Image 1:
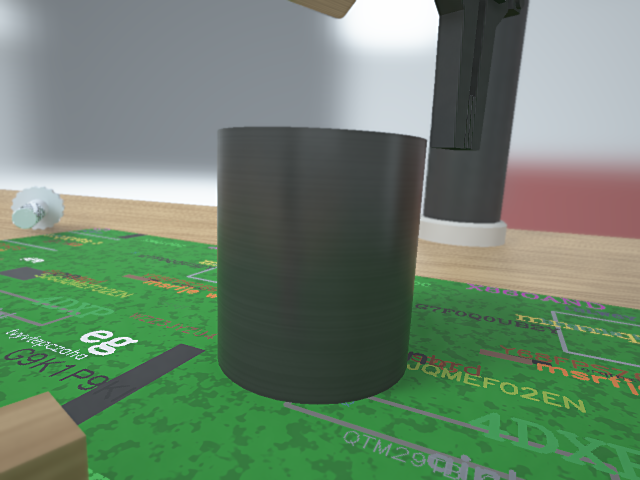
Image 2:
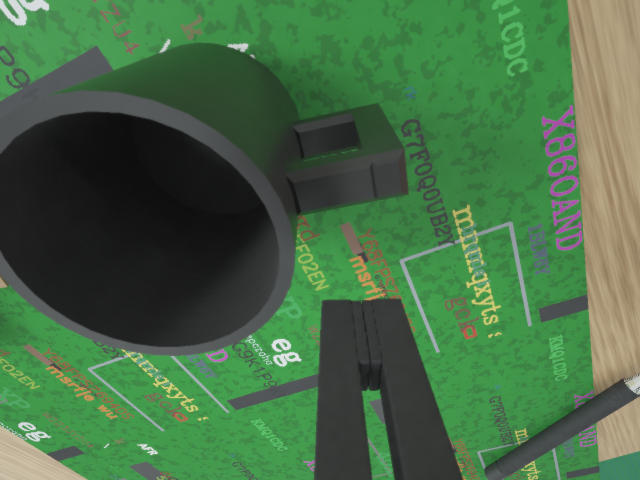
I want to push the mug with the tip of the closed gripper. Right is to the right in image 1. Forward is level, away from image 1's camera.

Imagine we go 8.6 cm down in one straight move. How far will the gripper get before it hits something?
About 3.7 cm
